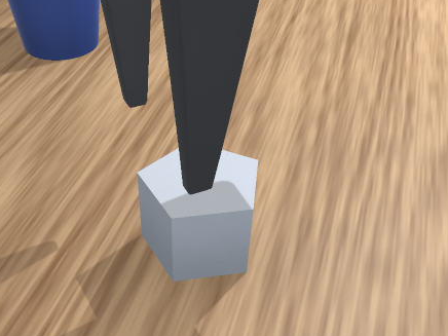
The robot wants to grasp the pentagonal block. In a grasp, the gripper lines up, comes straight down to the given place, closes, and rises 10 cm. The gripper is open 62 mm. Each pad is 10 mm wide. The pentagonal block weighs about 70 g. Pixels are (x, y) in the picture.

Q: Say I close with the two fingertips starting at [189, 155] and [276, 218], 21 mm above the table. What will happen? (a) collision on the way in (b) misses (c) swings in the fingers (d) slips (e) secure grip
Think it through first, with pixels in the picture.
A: Way in: clear.
The fingers overlap it by 18 mm from their tips.
They meet a corner or a slope.
That's too steep for friction to hold.
Answer: d
